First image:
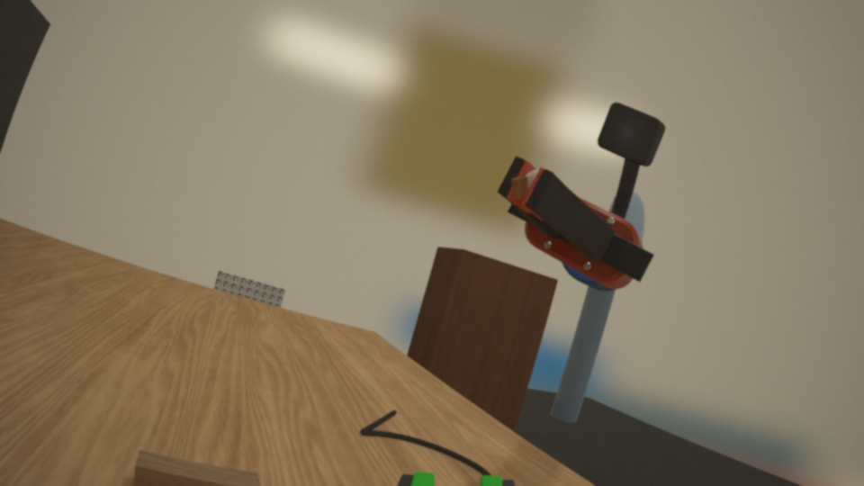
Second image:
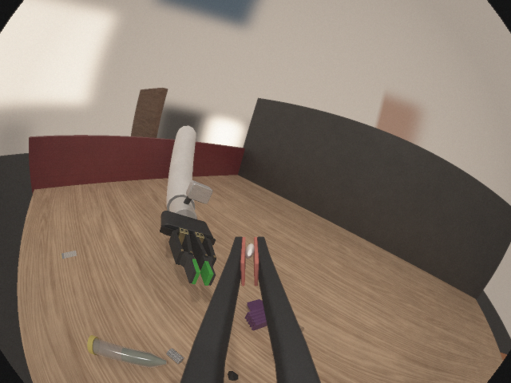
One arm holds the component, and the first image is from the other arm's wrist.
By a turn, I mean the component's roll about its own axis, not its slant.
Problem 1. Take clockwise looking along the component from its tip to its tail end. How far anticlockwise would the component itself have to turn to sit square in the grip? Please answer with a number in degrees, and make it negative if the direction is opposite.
-18
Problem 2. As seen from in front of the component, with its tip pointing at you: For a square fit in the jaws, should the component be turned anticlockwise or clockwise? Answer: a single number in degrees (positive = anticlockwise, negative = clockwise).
-18
